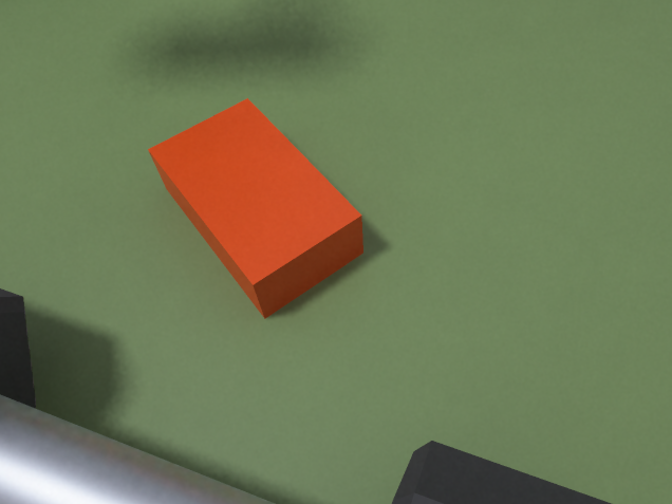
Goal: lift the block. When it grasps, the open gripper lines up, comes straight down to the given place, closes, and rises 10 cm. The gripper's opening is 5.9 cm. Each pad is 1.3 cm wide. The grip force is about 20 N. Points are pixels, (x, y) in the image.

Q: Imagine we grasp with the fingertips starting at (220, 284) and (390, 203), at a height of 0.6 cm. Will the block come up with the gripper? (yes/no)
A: yes
